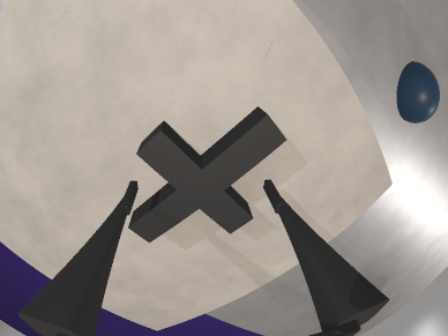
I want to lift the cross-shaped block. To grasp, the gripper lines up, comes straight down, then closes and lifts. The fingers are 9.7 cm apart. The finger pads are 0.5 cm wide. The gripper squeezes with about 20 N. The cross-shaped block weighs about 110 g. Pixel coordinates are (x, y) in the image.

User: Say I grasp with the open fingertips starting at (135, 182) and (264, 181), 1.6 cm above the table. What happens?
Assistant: It's held firmly, and lifts cleanly.
